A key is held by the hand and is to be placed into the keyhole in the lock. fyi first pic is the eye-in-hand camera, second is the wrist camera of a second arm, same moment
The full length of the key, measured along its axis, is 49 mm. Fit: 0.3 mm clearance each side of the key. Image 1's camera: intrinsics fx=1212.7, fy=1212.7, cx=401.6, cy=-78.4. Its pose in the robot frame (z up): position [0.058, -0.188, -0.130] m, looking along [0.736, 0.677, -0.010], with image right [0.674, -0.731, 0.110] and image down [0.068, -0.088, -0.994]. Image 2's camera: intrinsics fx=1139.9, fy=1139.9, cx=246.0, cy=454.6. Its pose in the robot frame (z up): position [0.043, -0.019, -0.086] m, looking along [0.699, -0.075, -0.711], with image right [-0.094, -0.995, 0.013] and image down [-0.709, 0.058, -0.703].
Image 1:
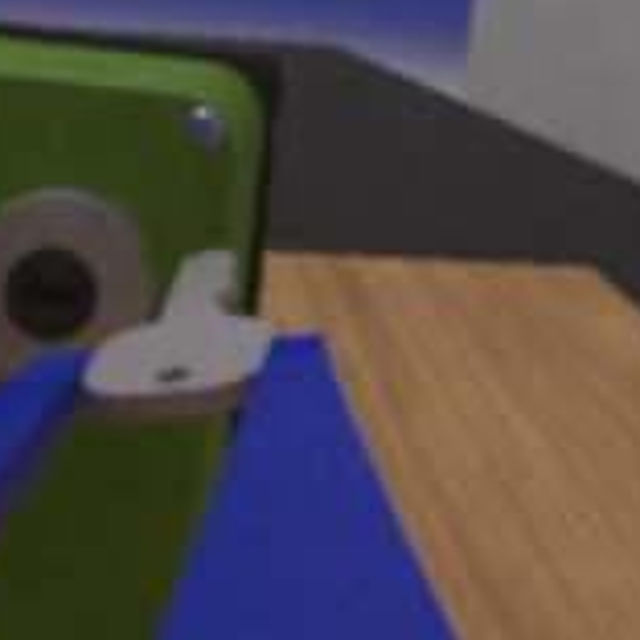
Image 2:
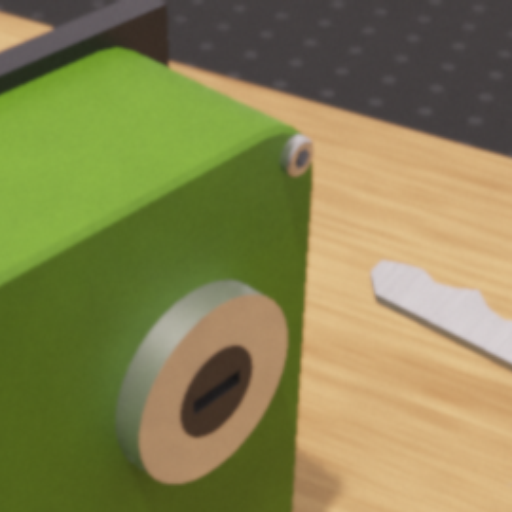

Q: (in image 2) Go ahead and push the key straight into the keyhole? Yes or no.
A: No. Swing the key's tail end 4° toward the viewer, pivoting on its leading end. Roll it 11° clockwise, as seen from its tail end. Shift the key 26.2 mm toward the bottom of the picture and 10.1 mm toward the viewer. Then push it straight in.

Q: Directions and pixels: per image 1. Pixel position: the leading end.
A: (218, 256)

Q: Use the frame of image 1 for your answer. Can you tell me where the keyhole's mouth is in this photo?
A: (51, 294)

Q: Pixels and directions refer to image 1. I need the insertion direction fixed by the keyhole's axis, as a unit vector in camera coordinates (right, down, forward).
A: [0.02, -0.01, 1.00]

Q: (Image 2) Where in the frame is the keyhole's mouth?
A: (217, 391)

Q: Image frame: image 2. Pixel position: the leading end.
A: (376, 270)

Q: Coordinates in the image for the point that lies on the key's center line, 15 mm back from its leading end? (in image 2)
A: (465, 315)

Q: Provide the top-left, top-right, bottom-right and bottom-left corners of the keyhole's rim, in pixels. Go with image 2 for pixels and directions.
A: (193, 401), (240, 369), (239, 382), (193, 415)

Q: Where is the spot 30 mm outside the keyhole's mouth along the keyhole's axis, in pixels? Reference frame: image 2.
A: (384, 499)

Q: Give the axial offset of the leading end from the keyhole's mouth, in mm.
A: 6.9

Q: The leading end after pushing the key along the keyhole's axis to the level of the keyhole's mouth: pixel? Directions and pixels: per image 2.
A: (339, 251)

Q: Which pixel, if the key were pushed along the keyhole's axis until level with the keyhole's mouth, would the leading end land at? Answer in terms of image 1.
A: (225, 243)

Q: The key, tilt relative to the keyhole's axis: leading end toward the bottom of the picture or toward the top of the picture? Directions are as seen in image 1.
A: up
